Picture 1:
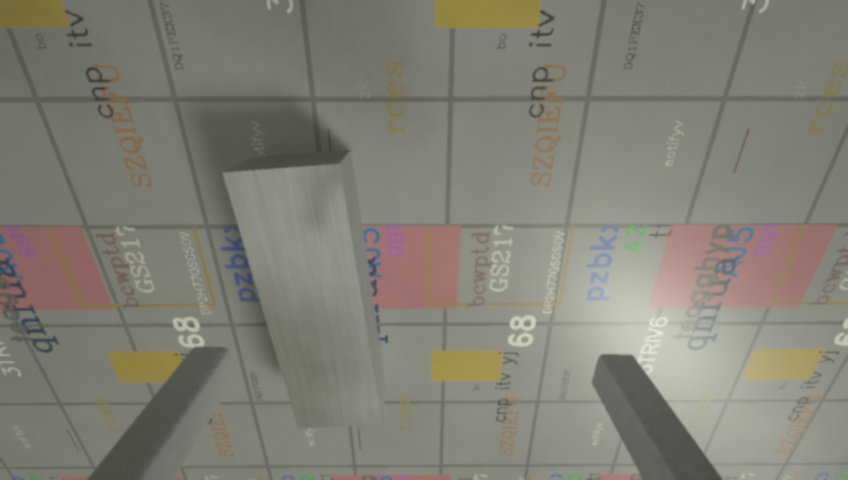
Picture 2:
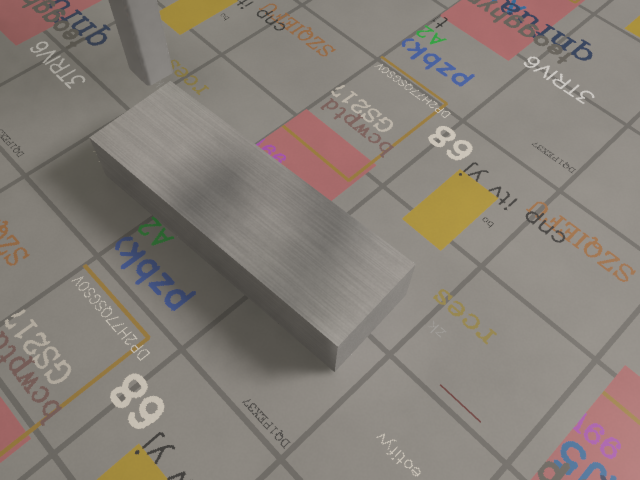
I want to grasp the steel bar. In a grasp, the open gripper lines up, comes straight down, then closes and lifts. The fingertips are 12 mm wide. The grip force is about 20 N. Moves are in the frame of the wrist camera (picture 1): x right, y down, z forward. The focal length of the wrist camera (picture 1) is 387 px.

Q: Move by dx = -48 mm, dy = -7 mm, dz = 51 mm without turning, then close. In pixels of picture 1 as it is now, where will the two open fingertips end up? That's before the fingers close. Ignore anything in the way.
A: (178, 305) and (427, 310)

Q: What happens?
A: The fingers miss it, and close on air.

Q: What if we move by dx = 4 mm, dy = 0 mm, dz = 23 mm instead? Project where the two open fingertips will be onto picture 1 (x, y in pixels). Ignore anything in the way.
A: (278, 340) and (576, 346)

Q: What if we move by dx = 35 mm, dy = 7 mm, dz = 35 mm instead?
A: (372, 351) and (645, 357)
